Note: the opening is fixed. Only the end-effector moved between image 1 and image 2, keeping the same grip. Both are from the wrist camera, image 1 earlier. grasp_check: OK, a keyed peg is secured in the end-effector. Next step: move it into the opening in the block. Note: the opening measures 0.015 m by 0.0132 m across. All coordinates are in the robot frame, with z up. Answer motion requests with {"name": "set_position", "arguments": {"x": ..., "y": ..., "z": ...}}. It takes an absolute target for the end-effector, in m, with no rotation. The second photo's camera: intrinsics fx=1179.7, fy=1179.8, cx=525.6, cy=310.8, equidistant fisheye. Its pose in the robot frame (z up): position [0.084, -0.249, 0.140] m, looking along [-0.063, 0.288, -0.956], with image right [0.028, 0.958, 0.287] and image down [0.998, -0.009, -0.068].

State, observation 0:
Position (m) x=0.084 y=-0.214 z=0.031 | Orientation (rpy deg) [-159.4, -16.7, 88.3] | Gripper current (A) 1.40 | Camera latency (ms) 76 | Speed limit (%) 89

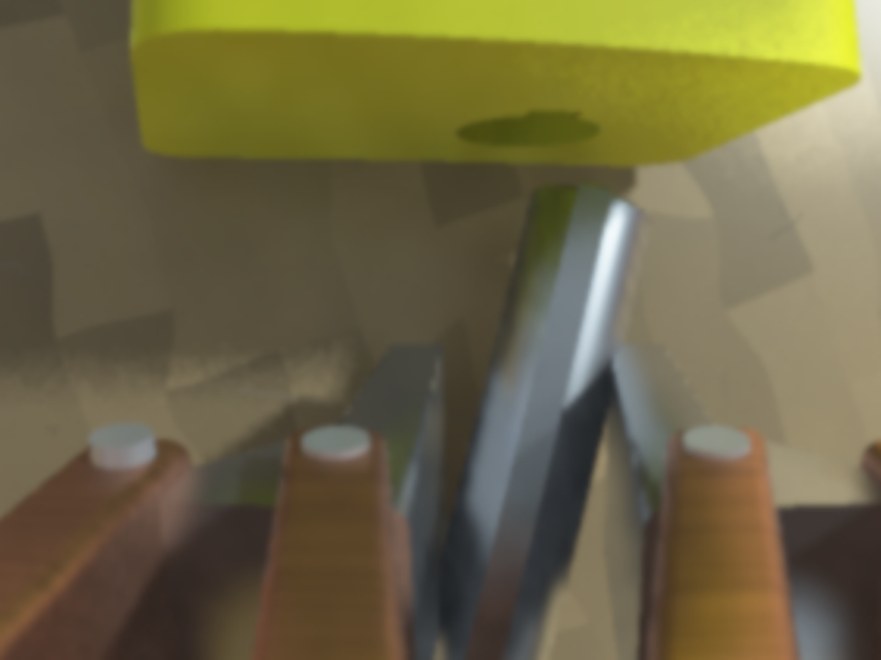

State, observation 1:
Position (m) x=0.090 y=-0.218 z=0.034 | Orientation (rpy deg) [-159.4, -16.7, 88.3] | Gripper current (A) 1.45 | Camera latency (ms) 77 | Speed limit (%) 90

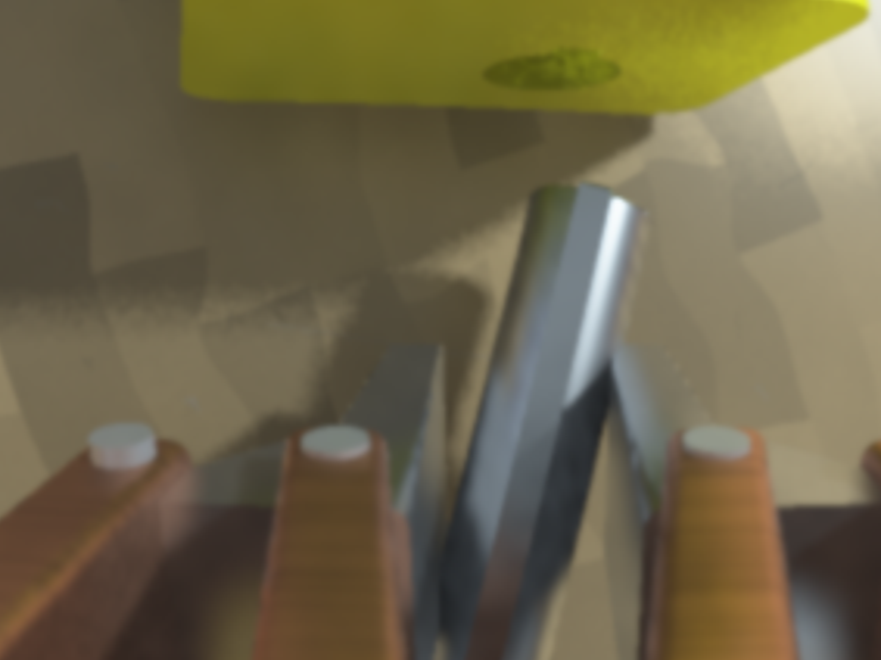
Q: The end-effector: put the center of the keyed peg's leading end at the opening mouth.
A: {"name": "set_position", "arguments": {"x": 0.077, "y": -0.221, "z": 0.034}}
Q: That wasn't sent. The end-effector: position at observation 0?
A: x=0.084 y=-0.214 z=0.031
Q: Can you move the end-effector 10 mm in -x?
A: {"name": "set_position", "arguments": {"x": 0.080, "y": -0.218, "z": 0.034}}
